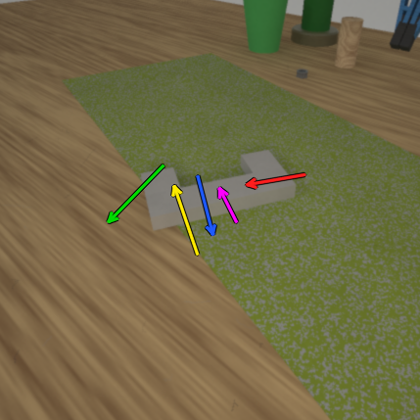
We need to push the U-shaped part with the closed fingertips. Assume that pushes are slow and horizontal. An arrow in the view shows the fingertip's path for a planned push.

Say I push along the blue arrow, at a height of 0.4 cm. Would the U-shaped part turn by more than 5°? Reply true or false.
true
